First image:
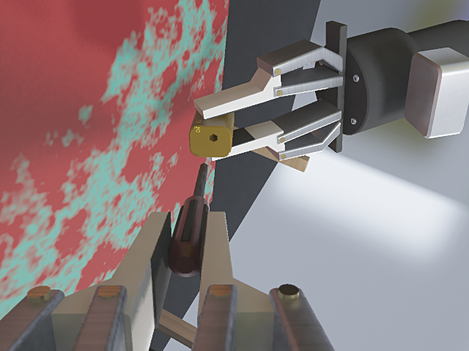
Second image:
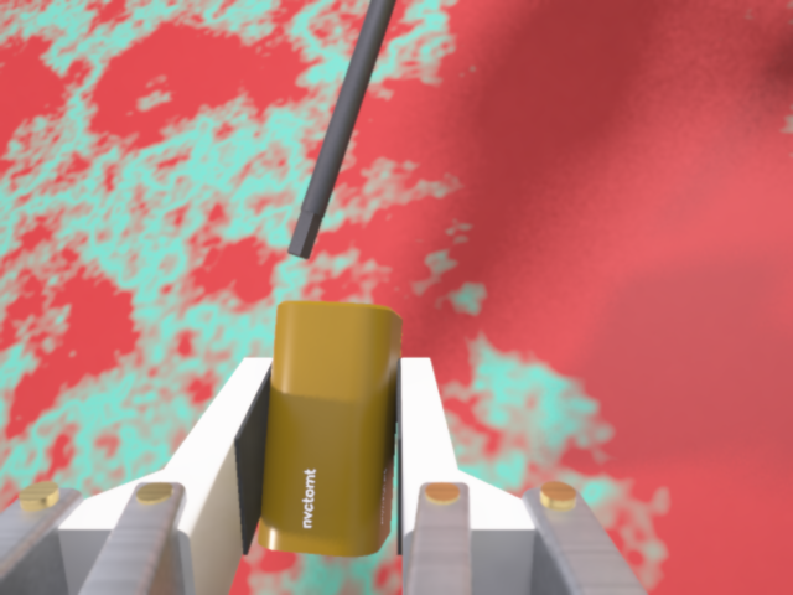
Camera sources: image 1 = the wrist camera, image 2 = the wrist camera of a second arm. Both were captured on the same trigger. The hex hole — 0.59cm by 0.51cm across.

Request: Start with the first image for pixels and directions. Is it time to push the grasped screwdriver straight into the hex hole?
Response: Not yet. Swing the grasped screwdriver's back end 16 deg to the far side, pivoting on its tip. Roll it 4 deg counterclockwise, as seen from its back end. Shift the grasped screwdriver 2 mm right and 16 mm to the near side. Then slide it straight in.

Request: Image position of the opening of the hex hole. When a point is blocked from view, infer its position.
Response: (213, 138)

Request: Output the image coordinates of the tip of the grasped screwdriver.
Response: (204, 166)

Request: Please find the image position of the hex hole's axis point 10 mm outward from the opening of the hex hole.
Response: (211, 145)

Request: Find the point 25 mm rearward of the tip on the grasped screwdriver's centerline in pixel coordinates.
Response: (201, 177)

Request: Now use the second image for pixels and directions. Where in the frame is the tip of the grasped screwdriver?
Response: (297, 256)

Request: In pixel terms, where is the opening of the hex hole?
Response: (356, 309)

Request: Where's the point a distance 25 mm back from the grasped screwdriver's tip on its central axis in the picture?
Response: (333, 149)

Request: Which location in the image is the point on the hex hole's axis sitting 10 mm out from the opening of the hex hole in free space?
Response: (360, 261)

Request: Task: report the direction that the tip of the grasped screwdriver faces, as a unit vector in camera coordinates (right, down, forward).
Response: [-0.31, 0.95, -0.02]

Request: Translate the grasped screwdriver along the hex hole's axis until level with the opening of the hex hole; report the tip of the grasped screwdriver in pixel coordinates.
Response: (293, 308)

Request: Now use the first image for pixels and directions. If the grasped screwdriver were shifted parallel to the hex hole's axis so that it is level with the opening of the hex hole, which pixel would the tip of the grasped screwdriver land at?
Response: (205, 157)

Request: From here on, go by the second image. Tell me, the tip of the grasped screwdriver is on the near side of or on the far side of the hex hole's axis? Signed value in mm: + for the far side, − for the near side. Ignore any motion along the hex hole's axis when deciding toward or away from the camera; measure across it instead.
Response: 9

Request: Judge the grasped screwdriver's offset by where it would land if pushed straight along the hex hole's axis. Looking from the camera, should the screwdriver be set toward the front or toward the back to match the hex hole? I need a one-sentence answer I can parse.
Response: It should be set toward the front.

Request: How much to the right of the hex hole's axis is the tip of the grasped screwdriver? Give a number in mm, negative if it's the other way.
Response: -13

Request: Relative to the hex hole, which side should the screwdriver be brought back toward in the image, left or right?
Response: Right
